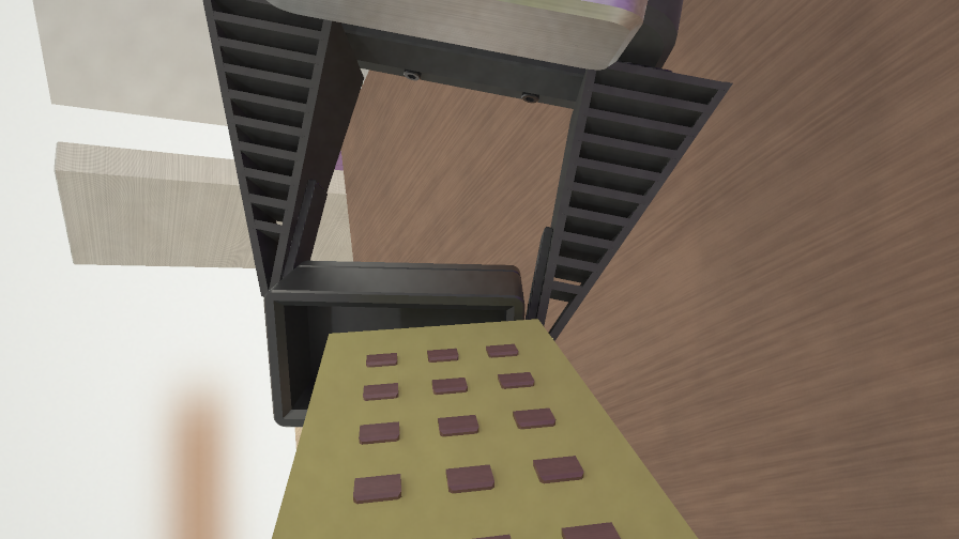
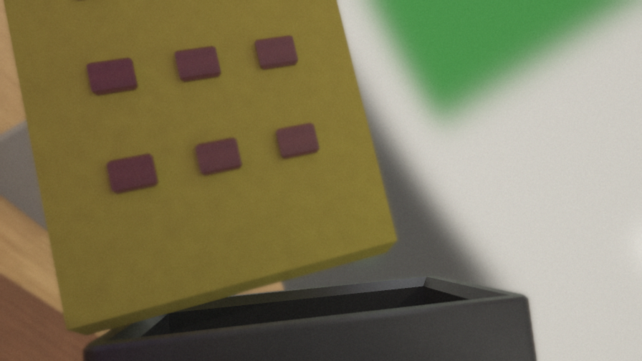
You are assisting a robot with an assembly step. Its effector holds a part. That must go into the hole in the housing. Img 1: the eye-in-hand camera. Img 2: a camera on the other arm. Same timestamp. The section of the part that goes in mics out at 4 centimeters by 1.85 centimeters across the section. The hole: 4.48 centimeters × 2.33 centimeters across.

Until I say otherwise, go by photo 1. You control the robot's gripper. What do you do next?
Swing the part's rear end 9 deg left and 4 deg to the far side, pivoting on its leading end. Roll it 2 deg clockwise, as seen from its rear end. Move the part 8.4 mm left and 3.4 mm to the far side. Then push it straight in.

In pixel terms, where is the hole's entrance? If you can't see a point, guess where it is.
(395, 364)

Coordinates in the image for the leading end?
(437, 368)

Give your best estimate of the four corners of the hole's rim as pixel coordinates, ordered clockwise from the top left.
(281, 307), (506, 312), (503, 418), (289, 412)

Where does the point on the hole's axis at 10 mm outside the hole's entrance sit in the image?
(386, 386)

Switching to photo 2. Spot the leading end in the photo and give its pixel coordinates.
(247, 282)

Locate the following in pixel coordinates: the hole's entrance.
(310, 300)

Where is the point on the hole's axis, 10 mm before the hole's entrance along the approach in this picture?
(306, 232)

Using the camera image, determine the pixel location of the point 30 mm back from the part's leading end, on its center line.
(203, 82)

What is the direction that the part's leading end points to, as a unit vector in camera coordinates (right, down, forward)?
[0.23, 0.97, -0.07]

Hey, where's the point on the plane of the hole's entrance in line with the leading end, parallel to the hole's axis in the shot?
(249, 307)

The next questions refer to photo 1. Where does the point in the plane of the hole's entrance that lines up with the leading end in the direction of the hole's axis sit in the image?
(439, 360)

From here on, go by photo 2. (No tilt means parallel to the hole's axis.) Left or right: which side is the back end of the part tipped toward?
Left

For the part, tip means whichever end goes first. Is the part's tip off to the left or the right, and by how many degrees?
The right, 9°
